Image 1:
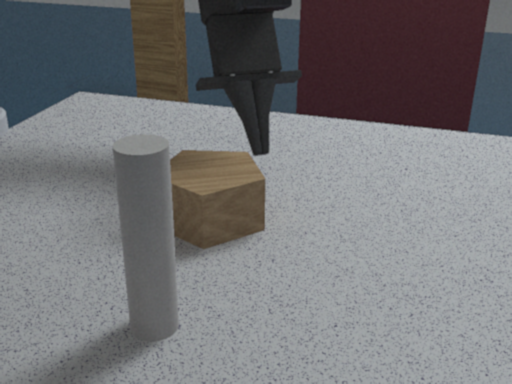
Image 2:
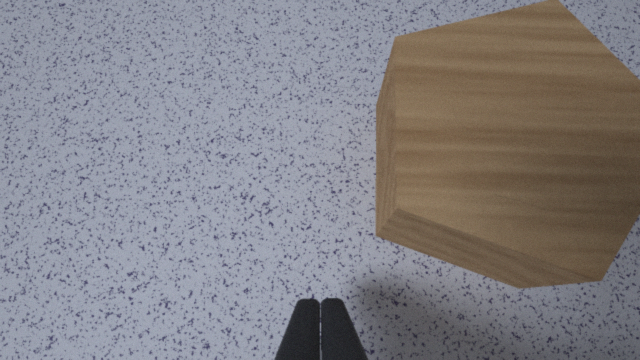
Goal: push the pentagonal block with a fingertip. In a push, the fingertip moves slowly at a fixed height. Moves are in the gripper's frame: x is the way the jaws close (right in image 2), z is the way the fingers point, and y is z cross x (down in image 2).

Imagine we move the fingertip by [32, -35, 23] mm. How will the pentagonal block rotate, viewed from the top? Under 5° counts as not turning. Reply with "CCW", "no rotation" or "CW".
CW

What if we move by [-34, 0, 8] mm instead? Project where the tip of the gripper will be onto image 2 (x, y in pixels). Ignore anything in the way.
[204, 299]
